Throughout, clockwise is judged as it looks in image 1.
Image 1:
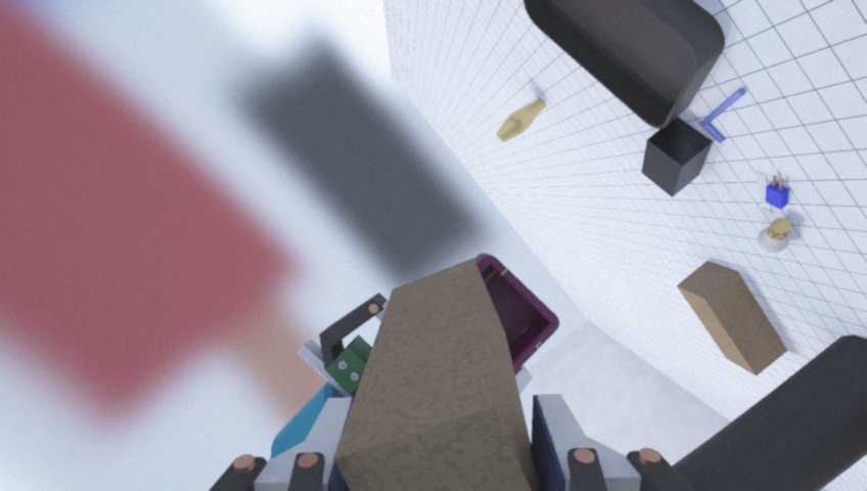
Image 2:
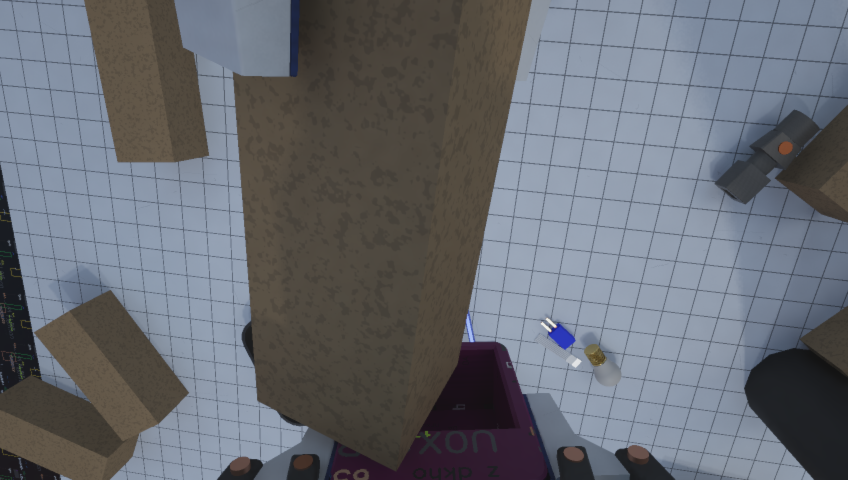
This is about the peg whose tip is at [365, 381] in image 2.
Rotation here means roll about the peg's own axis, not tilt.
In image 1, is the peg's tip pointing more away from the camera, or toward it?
Away
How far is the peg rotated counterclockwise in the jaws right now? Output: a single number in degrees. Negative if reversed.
22
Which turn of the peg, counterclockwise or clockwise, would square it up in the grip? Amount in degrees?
Clockwise, 22°
